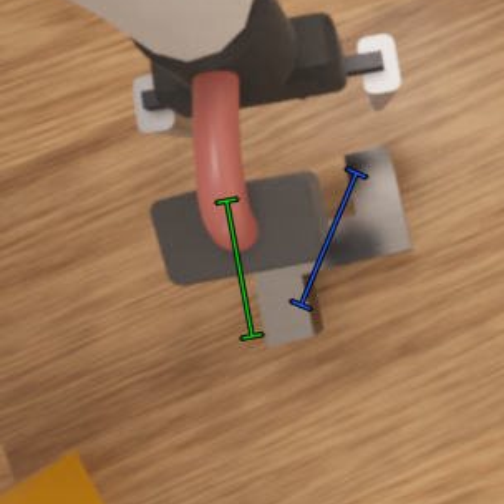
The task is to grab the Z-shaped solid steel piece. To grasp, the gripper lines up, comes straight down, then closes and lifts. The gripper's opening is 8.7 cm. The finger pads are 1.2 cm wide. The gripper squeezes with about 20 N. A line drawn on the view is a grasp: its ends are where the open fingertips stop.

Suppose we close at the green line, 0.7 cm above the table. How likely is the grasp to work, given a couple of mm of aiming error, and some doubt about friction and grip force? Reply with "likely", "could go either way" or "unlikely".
unlikely
